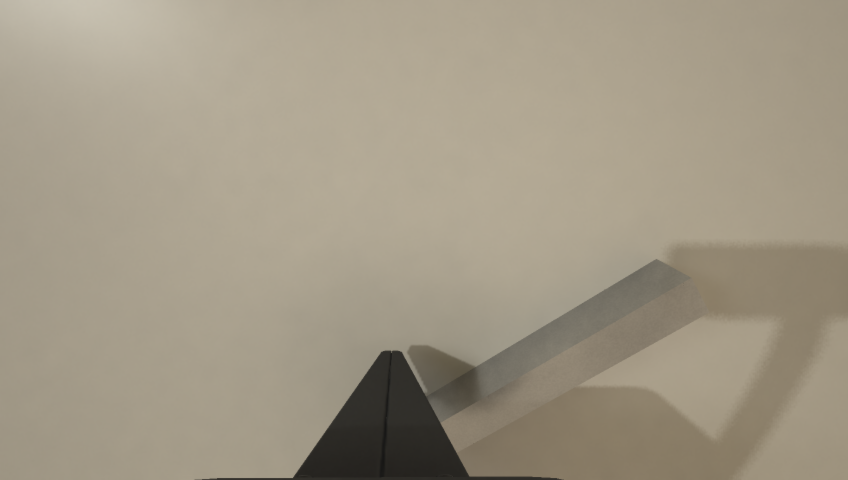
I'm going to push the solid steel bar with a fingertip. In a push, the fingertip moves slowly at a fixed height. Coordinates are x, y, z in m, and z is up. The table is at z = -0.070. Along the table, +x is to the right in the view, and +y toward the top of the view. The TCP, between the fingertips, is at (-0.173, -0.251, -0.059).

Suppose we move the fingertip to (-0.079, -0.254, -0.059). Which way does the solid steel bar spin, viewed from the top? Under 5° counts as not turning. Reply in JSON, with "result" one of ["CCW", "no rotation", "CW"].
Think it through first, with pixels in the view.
The push goes from (391, 353) to (625, 357).
In the view, it goes mostly right.
The center of mass is at (533, 369).
The push's line passes above the center of mass.
Pushing right, above the center of mass, turns it clockwise.
Answer: {"result": "CW"}
